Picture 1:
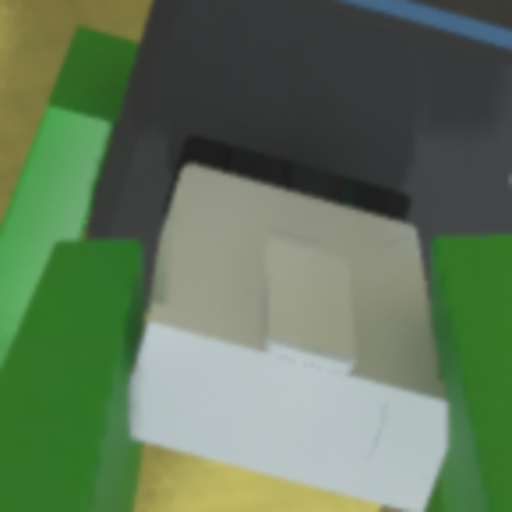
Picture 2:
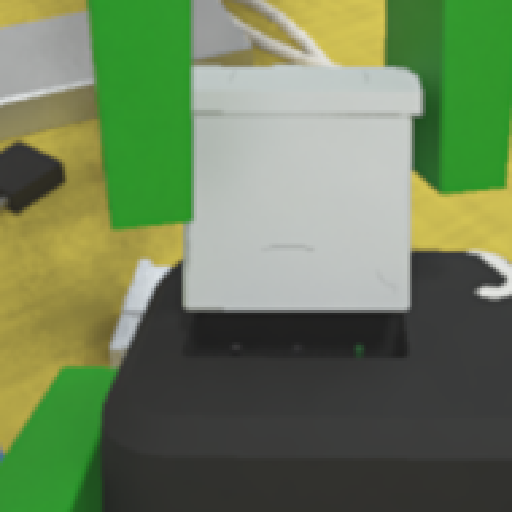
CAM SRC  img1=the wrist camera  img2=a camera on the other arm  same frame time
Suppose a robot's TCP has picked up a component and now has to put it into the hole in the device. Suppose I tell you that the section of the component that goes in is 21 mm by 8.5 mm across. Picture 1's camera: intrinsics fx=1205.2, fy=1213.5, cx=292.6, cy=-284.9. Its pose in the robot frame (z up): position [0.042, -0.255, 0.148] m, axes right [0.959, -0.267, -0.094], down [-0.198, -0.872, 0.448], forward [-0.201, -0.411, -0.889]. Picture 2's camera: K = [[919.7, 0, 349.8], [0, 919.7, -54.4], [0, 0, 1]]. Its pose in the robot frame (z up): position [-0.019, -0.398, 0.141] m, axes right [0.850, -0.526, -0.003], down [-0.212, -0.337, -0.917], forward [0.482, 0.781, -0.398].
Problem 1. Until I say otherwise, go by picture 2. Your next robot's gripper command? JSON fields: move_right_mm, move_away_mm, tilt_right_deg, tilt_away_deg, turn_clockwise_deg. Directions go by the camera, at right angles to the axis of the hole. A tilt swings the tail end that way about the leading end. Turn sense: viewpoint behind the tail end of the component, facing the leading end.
{"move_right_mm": -0.1, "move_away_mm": 0.0, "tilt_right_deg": 0, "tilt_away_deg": 0, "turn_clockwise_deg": 0}

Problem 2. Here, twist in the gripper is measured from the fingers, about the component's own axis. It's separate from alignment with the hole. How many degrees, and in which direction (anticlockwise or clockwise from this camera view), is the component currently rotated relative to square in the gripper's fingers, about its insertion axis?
17°, clockwise

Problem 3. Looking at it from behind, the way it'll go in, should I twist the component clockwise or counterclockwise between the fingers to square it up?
counterclockwise
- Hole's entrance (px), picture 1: x=287, y=206
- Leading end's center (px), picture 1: x=288, y=236
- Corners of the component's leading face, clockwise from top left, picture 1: x=185, y=160, x=418, y=225, x=388, y=310, x=158, y=247
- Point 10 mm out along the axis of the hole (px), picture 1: x=287, y=278
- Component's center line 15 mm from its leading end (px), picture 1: x=288, y=359
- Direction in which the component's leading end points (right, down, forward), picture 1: [0.00, -0.18, 0.98]
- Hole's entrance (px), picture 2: x=297, y=333
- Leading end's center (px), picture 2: x=298, y=290
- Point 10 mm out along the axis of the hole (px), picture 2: x=297, y=234
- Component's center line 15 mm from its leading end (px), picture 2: x=298, y=140
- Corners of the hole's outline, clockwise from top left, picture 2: x=195, y=309, x=403, y=311, x=409, y=358, x=180, y=357
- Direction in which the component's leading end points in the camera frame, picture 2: [-0.01, 0.99, 0.11]
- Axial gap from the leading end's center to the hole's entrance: 4 mm
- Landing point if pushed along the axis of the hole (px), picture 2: x=298, y=333
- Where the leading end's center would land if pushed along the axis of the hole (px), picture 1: x=288, y=207
